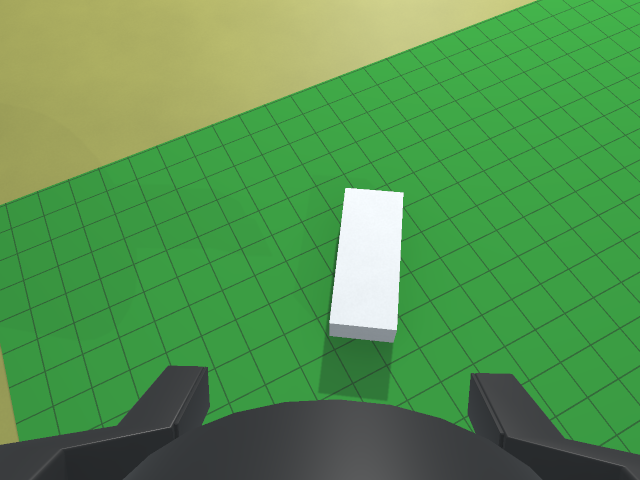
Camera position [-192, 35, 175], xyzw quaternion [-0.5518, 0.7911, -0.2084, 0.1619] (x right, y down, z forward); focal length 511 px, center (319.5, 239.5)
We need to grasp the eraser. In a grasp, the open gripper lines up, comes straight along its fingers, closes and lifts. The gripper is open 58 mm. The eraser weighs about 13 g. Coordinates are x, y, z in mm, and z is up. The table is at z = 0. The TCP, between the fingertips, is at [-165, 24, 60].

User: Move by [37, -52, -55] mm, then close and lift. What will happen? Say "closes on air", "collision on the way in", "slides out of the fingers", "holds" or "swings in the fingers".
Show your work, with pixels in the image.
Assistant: Open fingertips: [353, 282] and [513, 285]
Their height above the table: 5 mm
Way in: a finger hits the eraser at [330, 309].
Answer: collision on the way in

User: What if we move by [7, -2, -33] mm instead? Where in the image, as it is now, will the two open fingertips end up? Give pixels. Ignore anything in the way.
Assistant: [234, 390] and [437, 396]

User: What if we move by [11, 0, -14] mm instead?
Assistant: [210, 360] and [436, 366]

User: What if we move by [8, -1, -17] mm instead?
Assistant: [220, 374] and [443, 380]

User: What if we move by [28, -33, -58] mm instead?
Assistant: [315, 323] and [478, 327]
